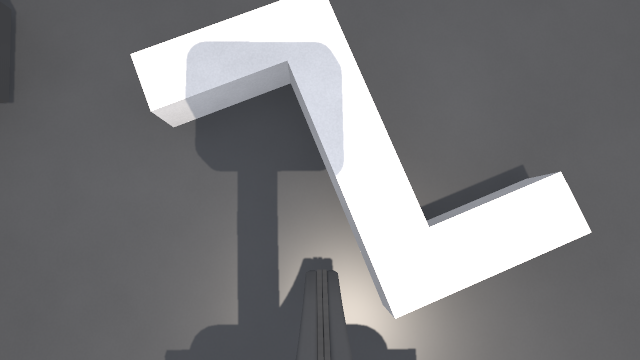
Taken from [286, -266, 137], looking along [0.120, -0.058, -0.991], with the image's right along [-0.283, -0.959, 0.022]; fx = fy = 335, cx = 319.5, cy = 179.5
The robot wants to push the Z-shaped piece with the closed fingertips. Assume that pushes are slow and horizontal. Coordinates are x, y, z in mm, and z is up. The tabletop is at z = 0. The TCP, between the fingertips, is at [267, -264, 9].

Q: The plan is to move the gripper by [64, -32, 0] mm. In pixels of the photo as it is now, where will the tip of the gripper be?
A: [352, 94]

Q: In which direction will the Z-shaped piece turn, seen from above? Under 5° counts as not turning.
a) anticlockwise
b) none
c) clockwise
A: b
